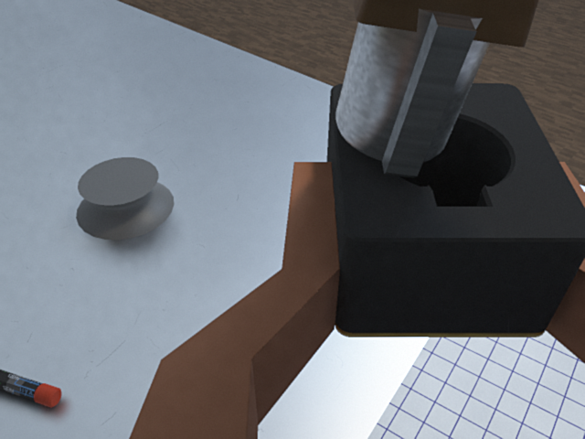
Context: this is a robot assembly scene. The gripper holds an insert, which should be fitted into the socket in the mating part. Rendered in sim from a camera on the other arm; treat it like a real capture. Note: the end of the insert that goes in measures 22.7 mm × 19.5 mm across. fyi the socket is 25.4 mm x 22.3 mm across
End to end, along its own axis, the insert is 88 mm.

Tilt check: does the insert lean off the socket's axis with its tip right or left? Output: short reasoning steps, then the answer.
Tip at x=389, y=129
20 mm back along its center line: x=426, y=20
If it were straight, that would be at x=406, y=17
The difference has a component of 20.7 px right
At about 6.84 px/mm, that's 20.7 / 6.84 = 3.0 mm
Its back end leans asin(3.0 / 20) = 9° that way, so its tip points left
Answer: left

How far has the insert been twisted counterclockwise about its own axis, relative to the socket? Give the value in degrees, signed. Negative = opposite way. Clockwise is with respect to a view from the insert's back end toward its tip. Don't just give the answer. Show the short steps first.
Across its tip, its midline runs from x=337, y=122 to x=440, y=136
Matched to the socket, that would run from x=337, y=122 to x=440, y=136
So it's rolled about 0°
Answer: 0
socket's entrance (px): x=444, y=148
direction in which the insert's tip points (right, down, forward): [-0.15, 0.69, 0.71]
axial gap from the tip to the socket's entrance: 1.9 mm
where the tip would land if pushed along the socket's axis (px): x=388, y=138
